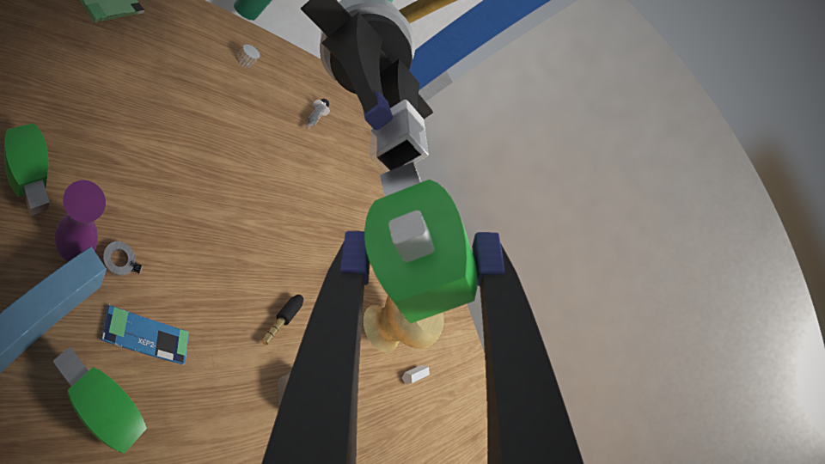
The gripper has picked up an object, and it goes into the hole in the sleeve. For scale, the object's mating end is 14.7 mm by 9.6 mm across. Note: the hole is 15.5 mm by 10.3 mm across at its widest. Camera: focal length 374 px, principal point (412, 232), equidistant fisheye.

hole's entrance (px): (399, 156)
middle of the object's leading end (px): (400, 176)
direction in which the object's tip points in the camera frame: [-0.19, -0.70, 0.69]
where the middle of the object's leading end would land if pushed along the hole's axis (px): (399, 169)
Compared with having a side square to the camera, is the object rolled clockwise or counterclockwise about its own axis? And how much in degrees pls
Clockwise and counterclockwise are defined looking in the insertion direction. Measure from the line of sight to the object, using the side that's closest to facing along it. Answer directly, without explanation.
7 degrees counterclockwise
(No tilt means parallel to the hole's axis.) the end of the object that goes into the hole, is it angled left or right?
left
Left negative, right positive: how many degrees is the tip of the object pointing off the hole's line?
-8°
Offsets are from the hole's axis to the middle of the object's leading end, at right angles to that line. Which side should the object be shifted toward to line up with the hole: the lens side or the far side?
the lens side
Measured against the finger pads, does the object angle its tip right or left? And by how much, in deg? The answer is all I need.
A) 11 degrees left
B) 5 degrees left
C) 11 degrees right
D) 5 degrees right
A
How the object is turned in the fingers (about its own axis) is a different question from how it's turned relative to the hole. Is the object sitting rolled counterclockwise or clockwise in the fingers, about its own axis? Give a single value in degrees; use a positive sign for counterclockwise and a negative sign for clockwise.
19
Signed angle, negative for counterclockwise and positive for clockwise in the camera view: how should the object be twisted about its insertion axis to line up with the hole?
-17°
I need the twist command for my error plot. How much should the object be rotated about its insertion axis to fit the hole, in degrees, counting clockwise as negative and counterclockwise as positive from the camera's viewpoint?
17°
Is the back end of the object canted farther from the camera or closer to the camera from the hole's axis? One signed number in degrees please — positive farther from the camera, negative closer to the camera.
-6
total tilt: 10 degrees
